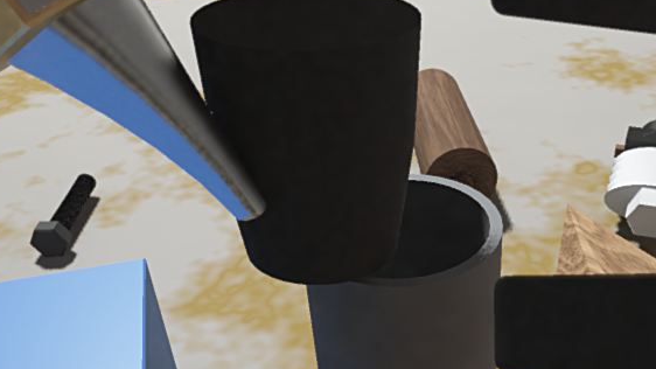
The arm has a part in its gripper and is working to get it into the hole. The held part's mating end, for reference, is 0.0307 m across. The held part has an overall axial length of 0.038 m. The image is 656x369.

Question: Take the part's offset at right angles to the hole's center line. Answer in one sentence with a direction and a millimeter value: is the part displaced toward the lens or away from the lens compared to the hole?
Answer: It is displaced 5.7 mm toward the lens.

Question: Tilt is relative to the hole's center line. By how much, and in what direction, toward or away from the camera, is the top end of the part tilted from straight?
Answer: 4° away from the camera

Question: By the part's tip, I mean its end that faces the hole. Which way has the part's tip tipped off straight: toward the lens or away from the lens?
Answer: Toward the lens, by 4°.

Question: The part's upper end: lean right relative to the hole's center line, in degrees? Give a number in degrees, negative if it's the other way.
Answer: +2

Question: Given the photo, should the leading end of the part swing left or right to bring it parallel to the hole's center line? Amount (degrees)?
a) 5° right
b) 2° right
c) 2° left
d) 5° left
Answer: b

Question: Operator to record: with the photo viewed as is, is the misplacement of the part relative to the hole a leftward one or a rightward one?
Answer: Leftward
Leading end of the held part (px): (322, 244)
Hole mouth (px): (400, 224)
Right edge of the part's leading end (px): (397, 240)
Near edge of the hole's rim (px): (409, 278)
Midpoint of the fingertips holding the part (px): (325, 146)
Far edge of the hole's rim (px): (394, 180)
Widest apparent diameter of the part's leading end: 150 px
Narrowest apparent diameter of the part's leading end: 76 px
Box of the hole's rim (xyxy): [311, 179, 489, 278]
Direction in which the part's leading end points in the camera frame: [-0.02, 0.83, 0.55]
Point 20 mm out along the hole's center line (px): (395, 120)
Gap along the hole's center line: 1.1 mm
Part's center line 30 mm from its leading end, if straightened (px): (302, 74)
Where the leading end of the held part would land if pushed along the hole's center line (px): (323, 249)
